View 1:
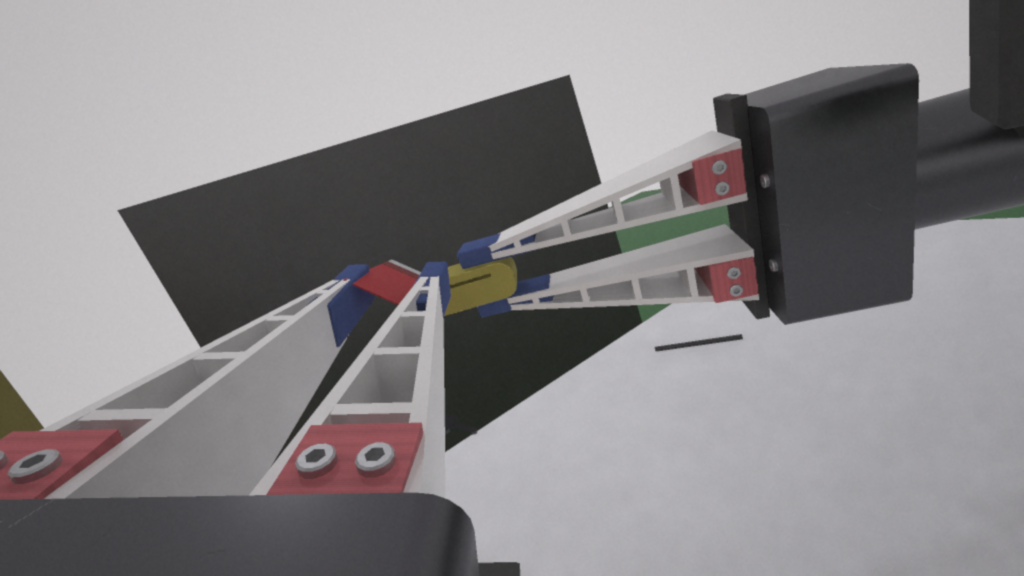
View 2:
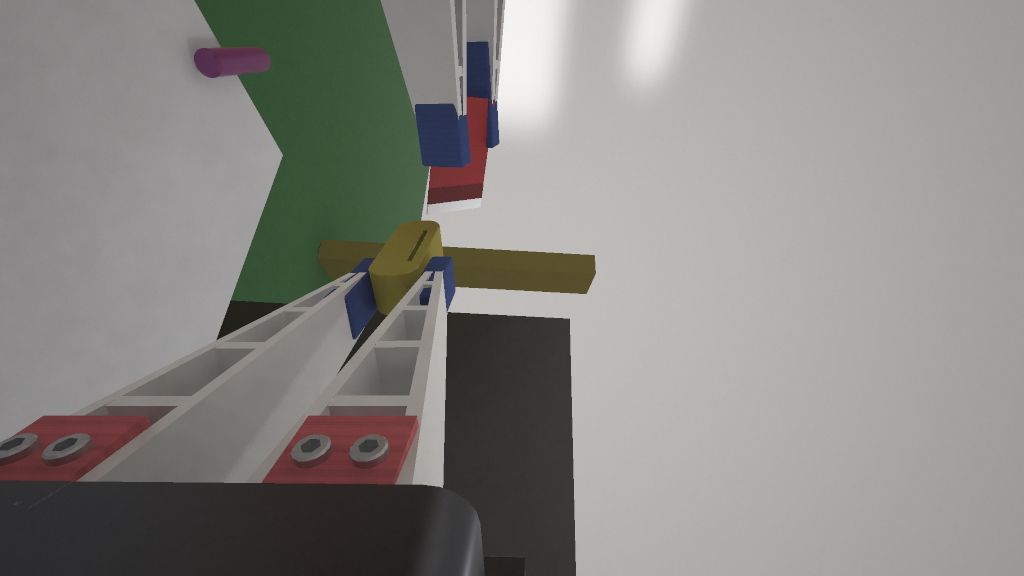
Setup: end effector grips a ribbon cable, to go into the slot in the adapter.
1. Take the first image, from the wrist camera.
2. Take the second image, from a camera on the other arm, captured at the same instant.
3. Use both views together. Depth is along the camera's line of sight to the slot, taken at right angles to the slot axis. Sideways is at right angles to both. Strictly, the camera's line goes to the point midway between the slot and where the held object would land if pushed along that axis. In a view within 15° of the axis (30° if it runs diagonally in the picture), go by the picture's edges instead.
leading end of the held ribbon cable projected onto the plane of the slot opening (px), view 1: (424, 266)
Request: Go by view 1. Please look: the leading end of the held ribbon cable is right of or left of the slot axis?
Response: left
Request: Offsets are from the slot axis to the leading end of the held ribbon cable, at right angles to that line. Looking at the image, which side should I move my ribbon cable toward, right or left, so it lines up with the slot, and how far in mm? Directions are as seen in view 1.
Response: Right, 18 mm
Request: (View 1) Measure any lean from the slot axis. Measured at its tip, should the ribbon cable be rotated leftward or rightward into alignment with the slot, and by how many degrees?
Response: Leftward, 10.4°
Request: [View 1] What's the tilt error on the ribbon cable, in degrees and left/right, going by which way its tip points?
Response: 10.4° right
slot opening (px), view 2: (418, 244)
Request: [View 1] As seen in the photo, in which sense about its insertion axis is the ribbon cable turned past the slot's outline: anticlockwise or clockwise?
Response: clockwise
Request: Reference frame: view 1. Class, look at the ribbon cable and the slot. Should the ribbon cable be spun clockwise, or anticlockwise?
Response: anticlockwise
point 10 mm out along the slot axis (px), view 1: (458, 292)
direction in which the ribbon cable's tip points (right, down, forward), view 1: [0.14, -0.22, 0.97]
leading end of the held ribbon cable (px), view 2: (454, 210)
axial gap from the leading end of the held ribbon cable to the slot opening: 8 mm
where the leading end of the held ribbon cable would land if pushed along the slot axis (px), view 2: (457, 230)
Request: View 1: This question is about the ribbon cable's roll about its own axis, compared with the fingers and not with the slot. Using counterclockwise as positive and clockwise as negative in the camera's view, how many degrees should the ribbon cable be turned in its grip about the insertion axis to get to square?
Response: +24.7°
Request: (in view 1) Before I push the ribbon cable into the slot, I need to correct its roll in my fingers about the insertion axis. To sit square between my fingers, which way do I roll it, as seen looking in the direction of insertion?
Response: Counterclockwise
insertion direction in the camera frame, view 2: [0.04, 0.87, 0.49]
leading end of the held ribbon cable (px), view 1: (420, 273)
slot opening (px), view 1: (460, 284)
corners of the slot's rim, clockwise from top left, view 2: (423, 229), (428, 229), (411, 260), (406, 260)
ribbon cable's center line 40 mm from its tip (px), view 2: (466, 101)
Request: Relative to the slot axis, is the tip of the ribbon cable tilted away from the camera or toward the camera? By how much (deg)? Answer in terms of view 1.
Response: away, 6.1°
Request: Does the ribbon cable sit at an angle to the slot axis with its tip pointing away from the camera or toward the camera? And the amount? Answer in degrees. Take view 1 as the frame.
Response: away, 6.1°
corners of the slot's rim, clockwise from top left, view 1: (431, 291), (489, 273), (491, 276), (432, 294)
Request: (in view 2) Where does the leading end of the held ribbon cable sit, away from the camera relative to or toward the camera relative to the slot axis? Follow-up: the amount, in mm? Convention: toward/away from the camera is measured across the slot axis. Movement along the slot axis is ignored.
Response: away, 9 mm
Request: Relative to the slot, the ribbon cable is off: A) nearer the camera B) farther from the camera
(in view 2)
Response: B
